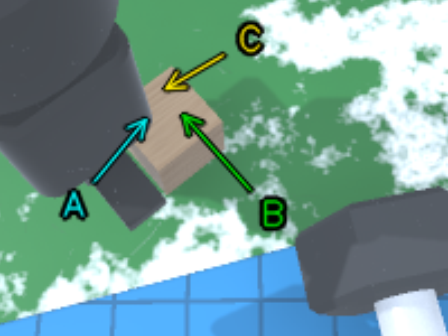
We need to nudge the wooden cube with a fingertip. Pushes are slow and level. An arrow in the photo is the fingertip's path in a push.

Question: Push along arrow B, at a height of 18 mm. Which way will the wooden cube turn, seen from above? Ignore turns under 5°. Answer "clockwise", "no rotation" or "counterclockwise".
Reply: counterclockwise
